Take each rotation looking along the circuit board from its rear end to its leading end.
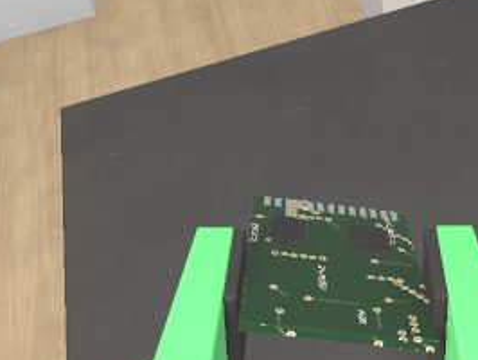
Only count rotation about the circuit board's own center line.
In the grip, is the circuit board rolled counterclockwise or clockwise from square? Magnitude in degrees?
8.7° clockwise
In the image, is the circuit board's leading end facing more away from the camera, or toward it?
away
